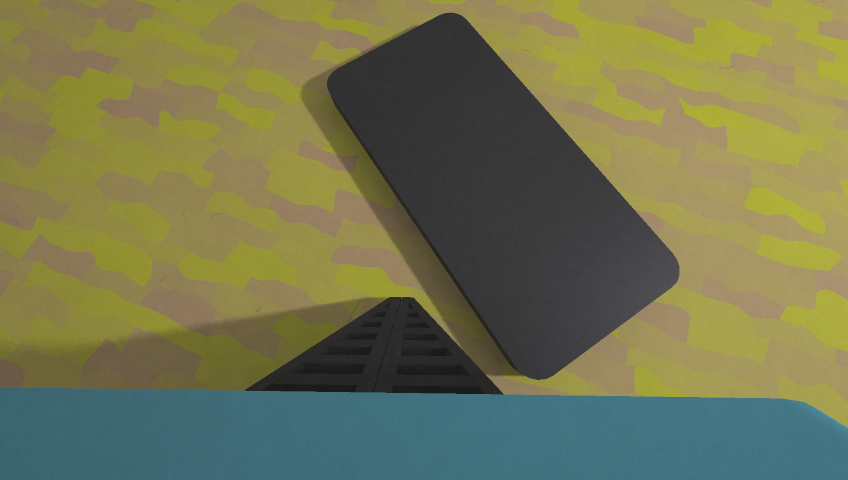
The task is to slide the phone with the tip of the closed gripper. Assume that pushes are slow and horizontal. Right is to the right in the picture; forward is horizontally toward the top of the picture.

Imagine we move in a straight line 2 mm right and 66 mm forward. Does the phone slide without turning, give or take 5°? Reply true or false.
false
